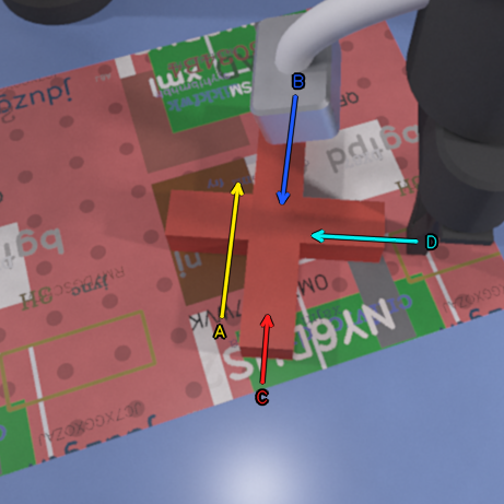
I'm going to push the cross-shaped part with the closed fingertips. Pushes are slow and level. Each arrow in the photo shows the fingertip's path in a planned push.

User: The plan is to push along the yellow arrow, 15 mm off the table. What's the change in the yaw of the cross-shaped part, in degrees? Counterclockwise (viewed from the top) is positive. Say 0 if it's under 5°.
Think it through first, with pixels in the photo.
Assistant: The push goes from [222, 316] to [238, 184].
In the photo, it goes mostly up.
The center of mass is at [276, 226].
The push's line passes left of the center of mass.
Pushing up, left of the center of mass, turns it clockwise.
Answer: -32
